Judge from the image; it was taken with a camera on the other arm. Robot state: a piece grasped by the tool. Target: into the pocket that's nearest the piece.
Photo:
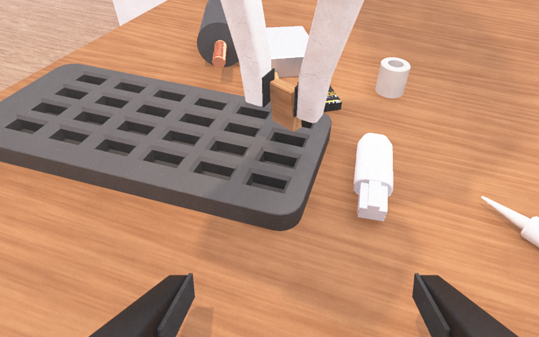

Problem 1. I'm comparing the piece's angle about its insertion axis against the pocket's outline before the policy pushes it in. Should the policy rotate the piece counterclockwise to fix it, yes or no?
Yes.
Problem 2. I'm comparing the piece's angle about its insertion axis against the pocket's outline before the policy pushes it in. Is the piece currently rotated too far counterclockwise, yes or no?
No.
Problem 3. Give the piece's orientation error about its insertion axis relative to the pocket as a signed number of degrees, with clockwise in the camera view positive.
29°
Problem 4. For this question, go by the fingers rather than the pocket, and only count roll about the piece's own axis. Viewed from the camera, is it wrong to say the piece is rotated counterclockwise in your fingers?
Yes
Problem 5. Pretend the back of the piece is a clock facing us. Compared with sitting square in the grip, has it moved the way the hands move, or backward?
It has moved the way the hands move, 19°.
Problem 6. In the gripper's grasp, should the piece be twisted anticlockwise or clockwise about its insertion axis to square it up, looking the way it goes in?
Anticlockwise
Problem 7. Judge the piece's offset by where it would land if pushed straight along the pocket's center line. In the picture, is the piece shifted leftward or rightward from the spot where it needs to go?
It's shifted leftward.
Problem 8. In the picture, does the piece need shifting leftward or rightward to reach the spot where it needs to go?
It needs shifting rightward.
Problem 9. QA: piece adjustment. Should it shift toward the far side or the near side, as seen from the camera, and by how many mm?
Far side, 2.6 mm
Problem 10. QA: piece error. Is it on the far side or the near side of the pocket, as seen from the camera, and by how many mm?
Near side, 2.6 mm
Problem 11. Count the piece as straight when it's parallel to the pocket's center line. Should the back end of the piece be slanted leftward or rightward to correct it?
It should be slanted rightward.
